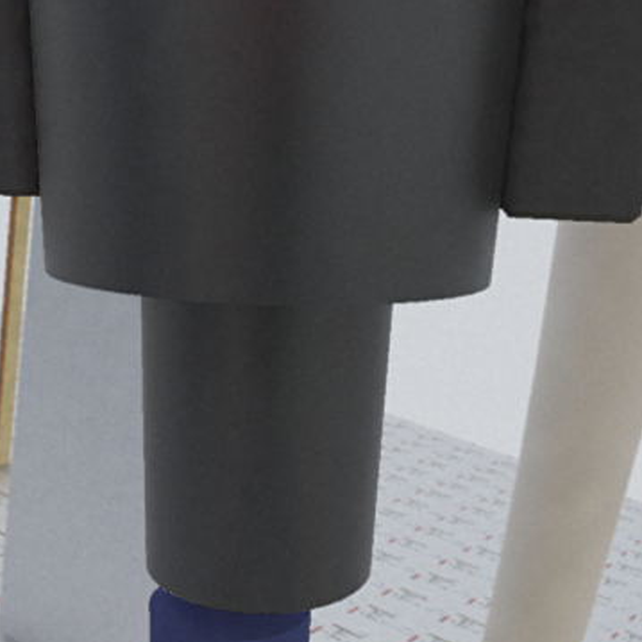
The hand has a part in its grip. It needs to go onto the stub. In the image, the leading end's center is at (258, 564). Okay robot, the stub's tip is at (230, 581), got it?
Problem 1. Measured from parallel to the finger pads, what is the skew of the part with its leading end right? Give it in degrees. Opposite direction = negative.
0
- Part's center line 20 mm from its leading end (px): (266, 326)
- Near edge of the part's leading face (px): (258, 616)
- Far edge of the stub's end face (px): (232, 557)
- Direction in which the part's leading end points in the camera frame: [-0.03, 0.92, 0.39]
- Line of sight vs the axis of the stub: 65 degrees
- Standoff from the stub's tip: 1.9 mm
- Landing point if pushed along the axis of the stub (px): (257, 584)
